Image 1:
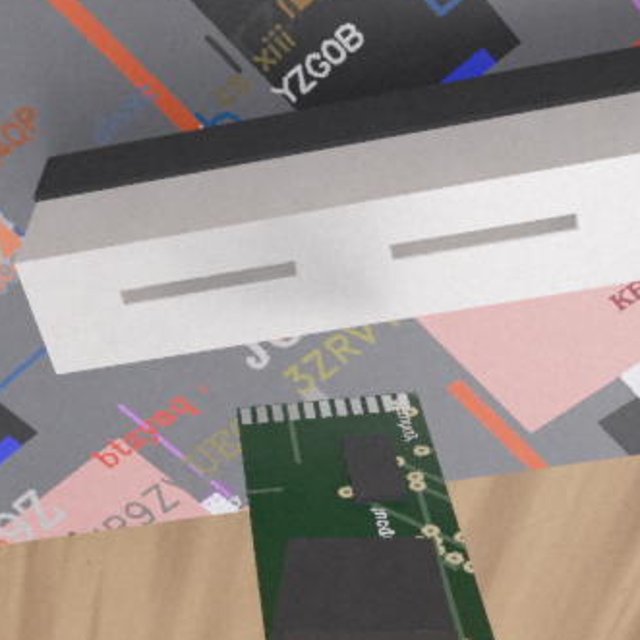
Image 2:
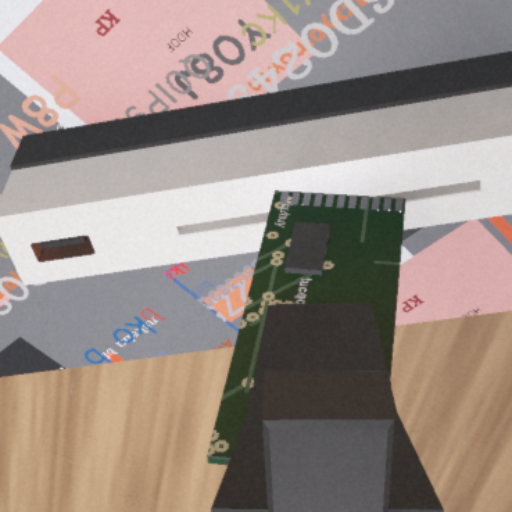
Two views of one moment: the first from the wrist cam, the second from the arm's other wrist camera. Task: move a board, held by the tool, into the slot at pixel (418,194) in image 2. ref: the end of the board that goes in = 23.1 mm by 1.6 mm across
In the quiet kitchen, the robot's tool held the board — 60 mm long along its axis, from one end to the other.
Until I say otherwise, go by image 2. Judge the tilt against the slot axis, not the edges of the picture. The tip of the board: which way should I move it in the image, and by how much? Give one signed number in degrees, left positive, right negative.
8°

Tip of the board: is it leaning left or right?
Right.

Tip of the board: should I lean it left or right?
Left.

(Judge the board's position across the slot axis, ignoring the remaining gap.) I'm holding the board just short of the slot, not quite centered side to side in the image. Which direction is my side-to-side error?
Leftward.

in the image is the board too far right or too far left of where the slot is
too far left

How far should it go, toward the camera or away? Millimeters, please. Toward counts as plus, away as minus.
-11.5 mm

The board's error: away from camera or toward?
Toward the camera.

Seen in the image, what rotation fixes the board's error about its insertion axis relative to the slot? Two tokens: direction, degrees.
anticlockwise 10

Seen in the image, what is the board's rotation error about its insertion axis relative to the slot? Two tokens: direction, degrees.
clockwise 10

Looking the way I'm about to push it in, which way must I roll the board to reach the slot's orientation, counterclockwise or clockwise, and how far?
Counterclockwise, 10°.
